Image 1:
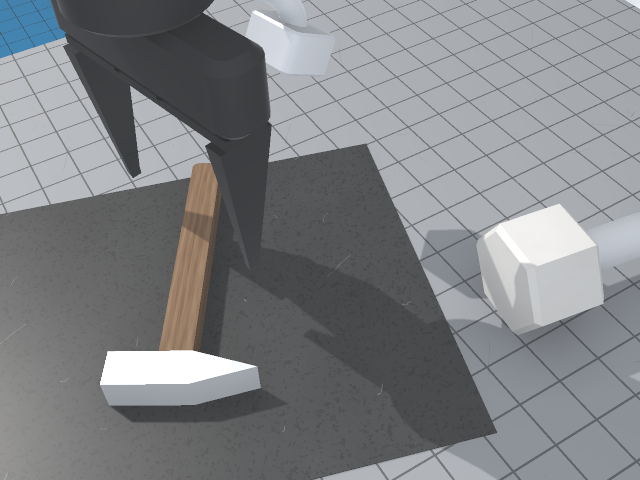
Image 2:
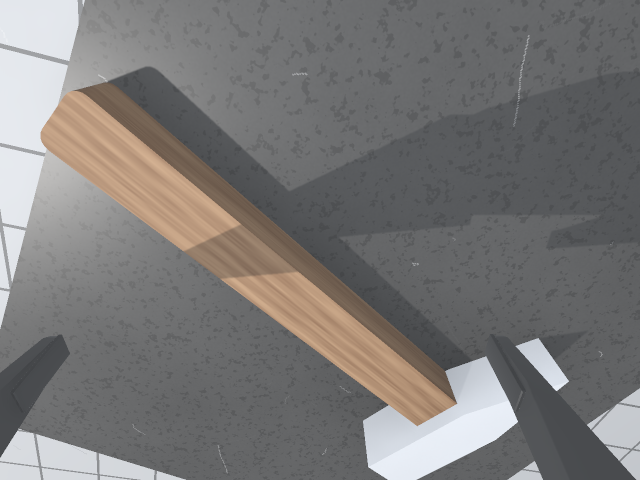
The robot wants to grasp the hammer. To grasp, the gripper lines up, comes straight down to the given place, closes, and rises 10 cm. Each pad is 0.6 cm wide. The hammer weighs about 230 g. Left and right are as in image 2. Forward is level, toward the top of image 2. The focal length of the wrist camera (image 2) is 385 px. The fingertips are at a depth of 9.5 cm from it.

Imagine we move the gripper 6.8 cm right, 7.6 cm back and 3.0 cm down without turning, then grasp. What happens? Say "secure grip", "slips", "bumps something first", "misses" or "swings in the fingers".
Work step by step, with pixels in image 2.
Open fingertips: [332, 428] and [583, 427]
Their height above the table: 0.8 cm
Way in: clear.
The fingers overlap it by 1.2 cm from their tips.
Width at the pads: 2.7 cm
Once gripped, the pads press on it about 20° from head-on.
Weight: about 230 g
Center of mass: [428, 406], 1.6 cm horizontally from the middle of where it's gripped
The pads can hold that.
Answer: secure grip

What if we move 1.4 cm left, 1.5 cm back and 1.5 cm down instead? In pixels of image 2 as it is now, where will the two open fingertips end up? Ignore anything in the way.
[62, 346] and [409, 345]
